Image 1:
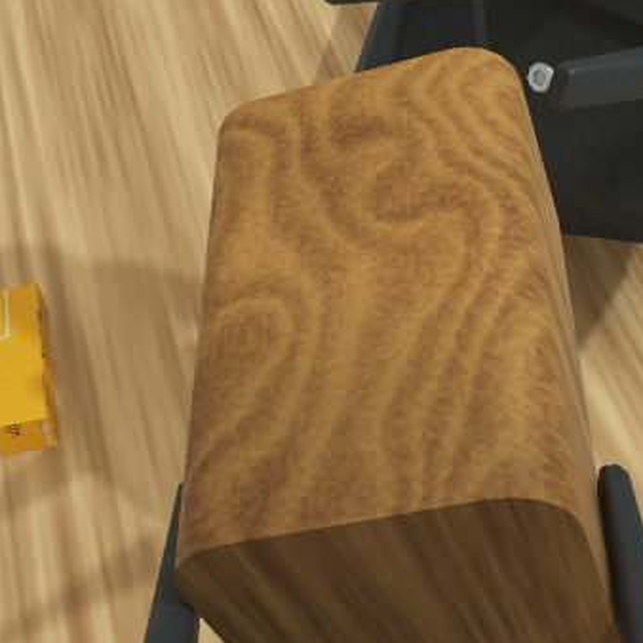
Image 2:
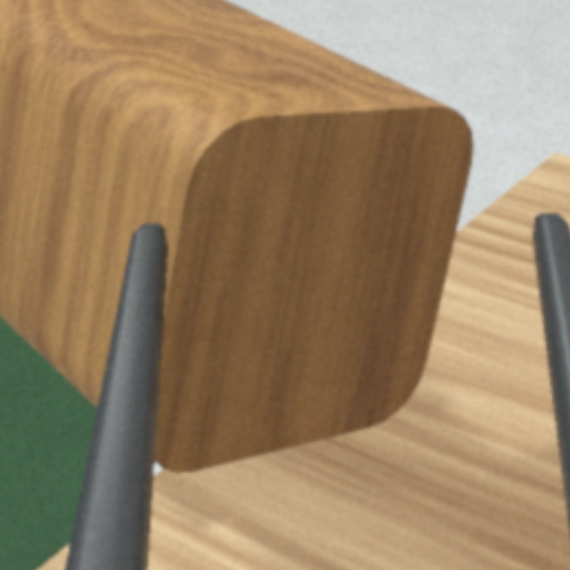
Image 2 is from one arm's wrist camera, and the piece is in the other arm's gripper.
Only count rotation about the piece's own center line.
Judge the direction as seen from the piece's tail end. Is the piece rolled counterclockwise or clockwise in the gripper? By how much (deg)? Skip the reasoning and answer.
15° counterclockwise
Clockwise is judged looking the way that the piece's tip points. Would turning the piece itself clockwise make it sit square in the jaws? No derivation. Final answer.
yes
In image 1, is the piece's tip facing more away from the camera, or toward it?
away
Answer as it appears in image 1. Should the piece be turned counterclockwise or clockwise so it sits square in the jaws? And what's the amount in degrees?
15° clockwise
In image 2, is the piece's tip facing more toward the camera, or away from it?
toward
